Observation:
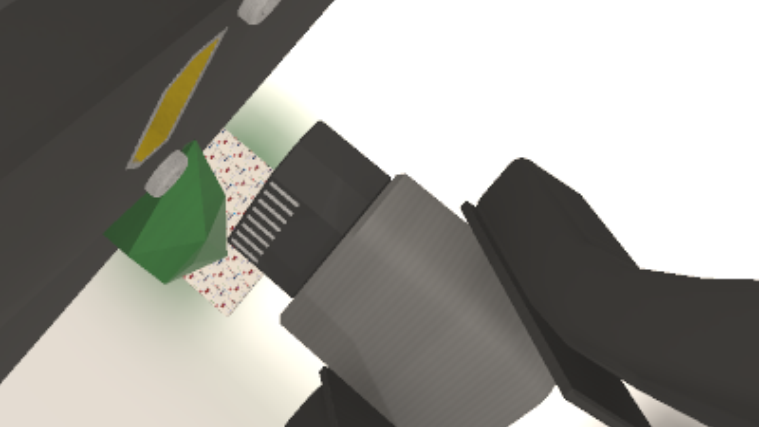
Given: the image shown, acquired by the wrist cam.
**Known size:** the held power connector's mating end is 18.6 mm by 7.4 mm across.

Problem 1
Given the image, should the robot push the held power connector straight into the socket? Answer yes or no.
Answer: Yes. It's lined up and straight, so slide it straight in.
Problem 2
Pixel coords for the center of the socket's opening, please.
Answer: x=170, y=108
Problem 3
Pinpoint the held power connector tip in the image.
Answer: x=266, y=188
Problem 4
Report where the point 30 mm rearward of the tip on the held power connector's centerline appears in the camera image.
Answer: x=501, y=388
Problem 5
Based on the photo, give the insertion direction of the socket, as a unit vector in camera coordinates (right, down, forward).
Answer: [-0.75, -0.62, 0.23]
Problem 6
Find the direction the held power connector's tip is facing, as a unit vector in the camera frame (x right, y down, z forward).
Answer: [-0.75, -0.62, 0.23]
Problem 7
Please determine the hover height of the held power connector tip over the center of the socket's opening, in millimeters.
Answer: 13 mm
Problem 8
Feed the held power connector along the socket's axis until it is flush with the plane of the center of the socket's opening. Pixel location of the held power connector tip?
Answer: x=171, y=107
